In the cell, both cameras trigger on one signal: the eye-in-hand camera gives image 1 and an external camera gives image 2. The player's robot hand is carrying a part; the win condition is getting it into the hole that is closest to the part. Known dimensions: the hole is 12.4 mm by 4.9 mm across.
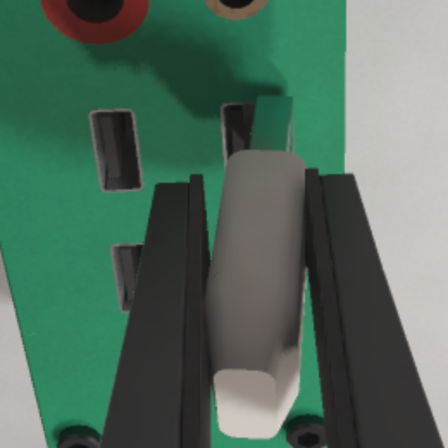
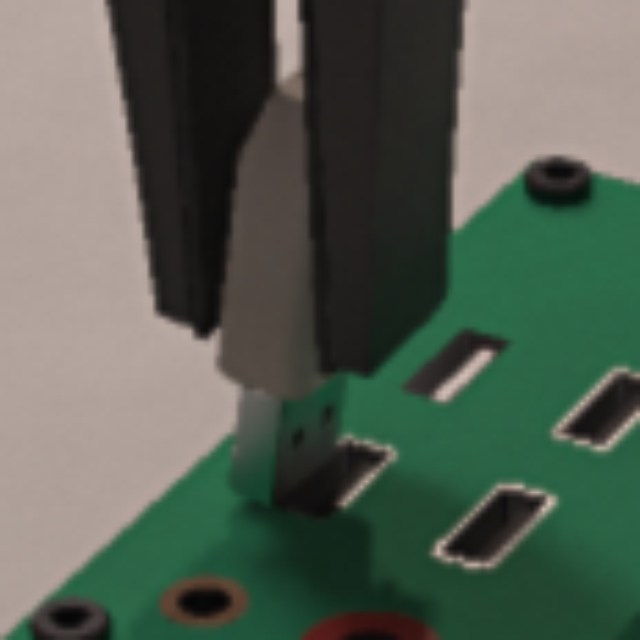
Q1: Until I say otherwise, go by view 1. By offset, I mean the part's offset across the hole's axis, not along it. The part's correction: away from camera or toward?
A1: Away from the camera.

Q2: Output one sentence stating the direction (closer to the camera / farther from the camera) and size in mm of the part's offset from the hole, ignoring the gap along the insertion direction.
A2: The part is 2.3 mm closer to the camera.

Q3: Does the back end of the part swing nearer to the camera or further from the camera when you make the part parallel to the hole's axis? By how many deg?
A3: nearer, 3.9°

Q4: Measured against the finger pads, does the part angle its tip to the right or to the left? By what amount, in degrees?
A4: right, 7.3°

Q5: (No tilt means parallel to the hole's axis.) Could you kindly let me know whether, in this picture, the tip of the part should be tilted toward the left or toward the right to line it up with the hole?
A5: The tip should be tilted toward the left.

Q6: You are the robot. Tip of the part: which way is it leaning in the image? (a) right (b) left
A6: a

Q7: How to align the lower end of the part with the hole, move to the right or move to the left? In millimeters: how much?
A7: left, 3.9 mm

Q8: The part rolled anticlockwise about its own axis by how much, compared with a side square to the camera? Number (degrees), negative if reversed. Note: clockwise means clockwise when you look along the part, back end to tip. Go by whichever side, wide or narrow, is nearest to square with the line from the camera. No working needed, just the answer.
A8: 6.4

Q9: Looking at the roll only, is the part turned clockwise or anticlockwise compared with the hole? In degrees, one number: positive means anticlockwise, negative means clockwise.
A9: 0.0

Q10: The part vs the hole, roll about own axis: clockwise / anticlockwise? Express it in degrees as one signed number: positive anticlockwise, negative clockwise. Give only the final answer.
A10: 0.0
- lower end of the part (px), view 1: (276, 132)
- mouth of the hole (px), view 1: (245, 144)
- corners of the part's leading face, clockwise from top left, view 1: (256, 94), (293, 94), (295, 168), (260, 167)
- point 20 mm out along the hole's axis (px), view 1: (250, 258)
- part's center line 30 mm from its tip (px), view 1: (254, 330)
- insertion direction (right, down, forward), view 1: [-0.02, -0.54, 0.84]
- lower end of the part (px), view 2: (283, 472)
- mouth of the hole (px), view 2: (334, 479)
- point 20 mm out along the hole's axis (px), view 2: (327, 278)
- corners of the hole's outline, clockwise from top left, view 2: (275, 505), (345, 439), (393, 453), (323, 519)
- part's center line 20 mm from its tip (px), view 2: (308, 273)
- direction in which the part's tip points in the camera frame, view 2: [-0.17, 0.77, 0.61]
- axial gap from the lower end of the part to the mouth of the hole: 0.8 mm
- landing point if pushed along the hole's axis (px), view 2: (283, 480)
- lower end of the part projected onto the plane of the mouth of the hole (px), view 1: (276, 128)

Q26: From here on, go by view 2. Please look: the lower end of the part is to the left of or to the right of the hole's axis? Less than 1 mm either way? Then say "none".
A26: left

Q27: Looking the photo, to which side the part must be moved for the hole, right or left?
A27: Right
